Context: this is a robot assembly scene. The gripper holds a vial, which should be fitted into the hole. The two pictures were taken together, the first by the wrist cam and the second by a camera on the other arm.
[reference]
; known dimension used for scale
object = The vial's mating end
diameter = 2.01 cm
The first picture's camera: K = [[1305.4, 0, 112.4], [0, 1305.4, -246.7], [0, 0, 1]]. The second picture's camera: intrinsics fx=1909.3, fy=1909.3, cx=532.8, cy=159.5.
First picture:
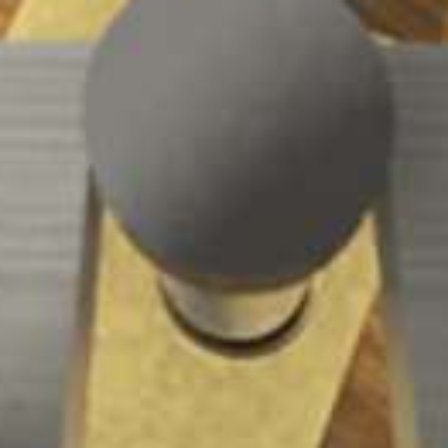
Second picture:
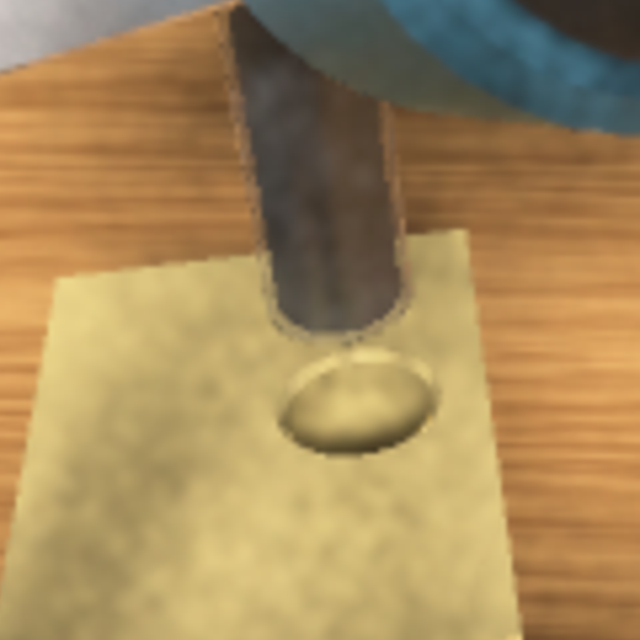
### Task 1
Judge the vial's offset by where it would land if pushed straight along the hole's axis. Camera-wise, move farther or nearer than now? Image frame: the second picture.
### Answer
Farther
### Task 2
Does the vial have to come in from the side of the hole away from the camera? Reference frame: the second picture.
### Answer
No
